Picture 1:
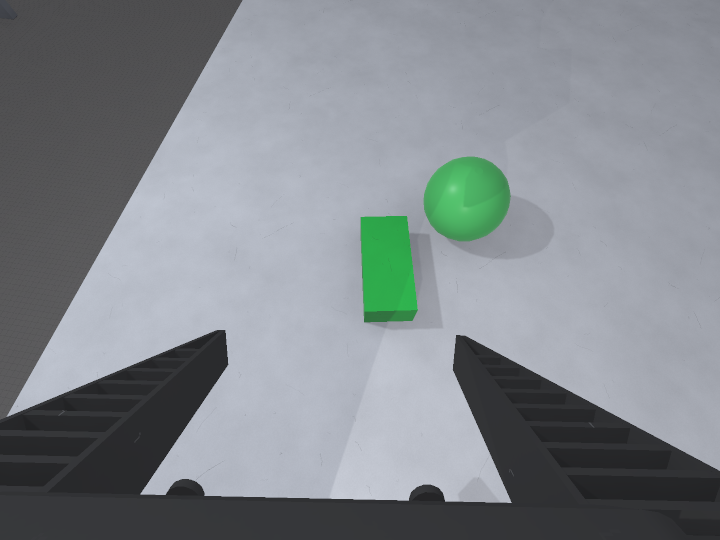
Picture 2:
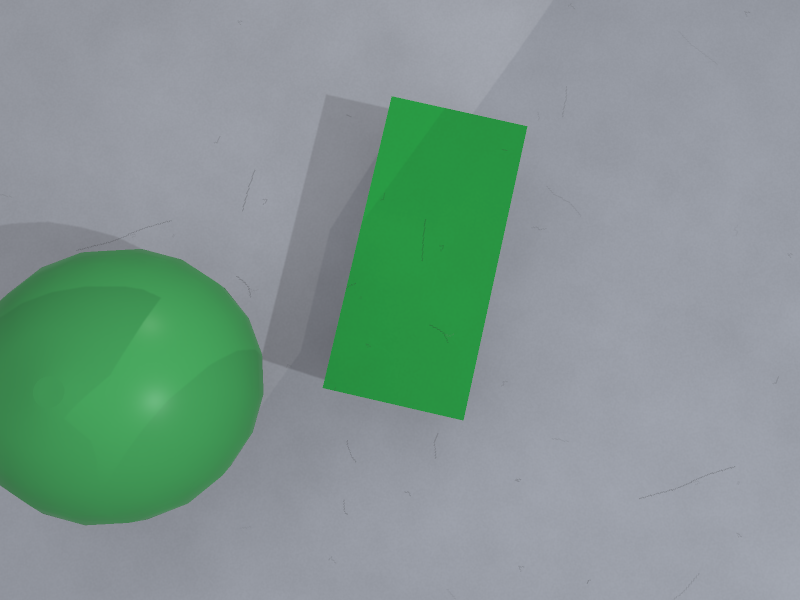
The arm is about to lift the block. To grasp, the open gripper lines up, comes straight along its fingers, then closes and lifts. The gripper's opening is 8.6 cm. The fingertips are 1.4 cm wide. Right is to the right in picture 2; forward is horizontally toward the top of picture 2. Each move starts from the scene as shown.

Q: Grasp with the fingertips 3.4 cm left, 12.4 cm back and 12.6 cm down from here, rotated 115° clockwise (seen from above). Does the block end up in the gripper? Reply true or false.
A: false

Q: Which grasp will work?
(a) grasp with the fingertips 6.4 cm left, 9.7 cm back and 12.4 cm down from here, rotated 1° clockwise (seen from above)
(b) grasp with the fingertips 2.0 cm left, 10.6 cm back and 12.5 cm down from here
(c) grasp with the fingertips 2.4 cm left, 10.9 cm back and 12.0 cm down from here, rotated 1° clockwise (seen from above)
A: (a)

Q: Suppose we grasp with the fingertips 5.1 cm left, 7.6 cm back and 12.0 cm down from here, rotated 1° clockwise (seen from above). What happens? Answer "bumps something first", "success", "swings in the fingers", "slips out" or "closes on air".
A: success

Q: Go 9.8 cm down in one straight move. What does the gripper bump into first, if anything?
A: Nothing

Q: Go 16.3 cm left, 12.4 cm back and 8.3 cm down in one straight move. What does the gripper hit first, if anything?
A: The ball

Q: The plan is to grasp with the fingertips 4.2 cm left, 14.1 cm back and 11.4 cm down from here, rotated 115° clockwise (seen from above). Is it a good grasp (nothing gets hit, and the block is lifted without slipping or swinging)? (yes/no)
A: no

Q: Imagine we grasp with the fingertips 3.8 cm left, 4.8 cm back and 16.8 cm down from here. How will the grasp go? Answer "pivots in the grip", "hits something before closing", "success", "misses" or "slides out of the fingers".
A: hits something before closing

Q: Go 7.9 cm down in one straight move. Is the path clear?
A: Yes.

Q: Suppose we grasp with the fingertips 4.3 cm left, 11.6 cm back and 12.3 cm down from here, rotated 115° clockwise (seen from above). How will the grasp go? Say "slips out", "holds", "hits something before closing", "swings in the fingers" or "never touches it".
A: slips out

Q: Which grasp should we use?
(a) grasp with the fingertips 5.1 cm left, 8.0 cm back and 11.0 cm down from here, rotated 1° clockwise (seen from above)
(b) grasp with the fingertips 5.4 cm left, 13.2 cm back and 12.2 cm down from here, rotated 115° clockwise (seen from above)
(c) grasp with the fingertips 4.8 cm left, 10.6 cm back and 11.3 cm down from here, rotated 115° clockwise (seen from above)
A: (a)

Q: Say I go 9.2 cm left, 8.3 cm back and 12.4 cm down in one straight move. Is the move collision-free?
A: No.

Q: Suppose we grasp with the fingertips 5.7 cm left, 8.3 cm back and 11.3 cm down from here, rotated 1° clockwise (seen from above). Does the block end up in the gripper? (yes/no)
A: yes

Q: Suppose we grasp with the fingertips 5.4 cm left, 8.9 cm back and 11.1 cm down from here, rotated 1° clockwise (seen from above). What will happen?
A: It's held firmly, and lifts cleanly.

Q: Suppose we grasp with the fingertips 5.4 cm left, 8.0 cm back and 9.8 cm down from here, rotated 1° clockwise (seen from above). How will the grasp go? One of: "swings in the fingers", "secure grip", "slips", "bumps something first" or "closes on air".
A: closes on air
